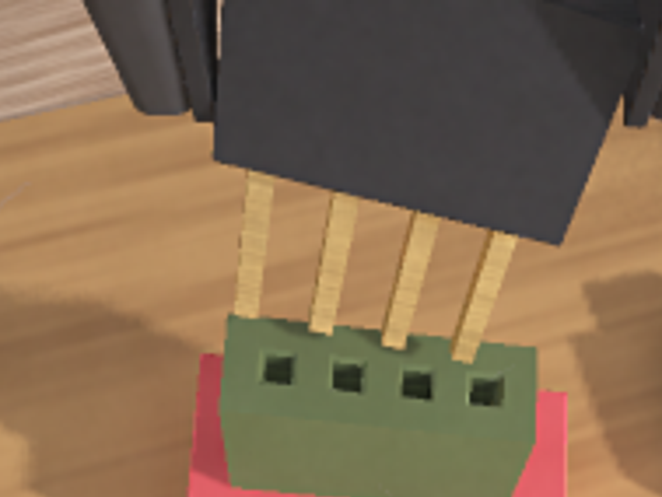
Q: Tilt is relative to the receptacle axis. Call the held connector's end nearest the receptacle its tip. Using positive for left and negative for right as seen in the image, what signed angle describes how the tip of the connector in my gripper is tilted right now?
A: 8°

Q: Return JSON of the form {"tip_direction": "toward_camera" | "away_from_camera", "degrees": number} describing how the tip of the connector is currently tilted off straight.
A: {"tip_direction": "toward_camera", "degrees": 19}

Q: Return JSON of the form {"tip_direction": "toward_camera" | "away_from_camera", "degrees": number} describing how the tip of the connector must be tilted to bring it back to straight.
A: {"tip_direction": "away_from_camera", "degrees": 19}

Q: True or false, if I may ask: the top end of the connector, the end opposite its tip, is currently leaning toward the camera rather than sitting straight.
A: False

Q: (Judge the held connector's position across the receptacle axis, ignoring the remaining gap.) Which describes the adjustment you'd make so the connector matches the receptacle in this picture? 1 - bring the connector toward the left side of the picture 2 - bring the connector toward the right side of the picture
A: 2

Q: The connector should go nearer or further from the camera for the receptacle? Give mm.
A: Nearer, 1.2 mm.

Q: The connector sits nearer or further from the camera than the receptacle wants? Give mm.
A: Further, 1.2 mm.

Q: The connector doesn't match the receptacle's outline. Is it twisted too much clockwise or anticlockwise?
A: anticlockwise
